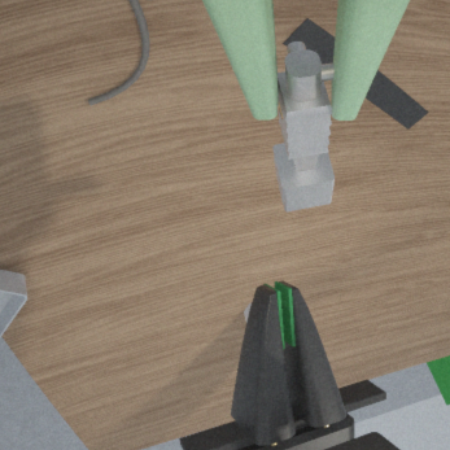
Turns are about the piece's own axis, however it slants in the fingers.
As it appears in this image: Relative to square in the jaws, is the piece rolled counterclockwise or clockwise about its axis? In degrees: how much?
12.6 deg counterclockwise
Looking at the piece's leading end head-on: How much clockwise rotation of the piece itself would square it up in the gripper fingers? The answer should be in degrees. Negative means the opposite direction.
-12.6
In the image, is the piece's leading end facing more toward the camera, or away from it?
away
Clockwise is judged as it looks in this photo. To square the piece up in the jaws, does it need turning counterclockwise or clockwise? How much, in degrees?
12.6 deg clockwise
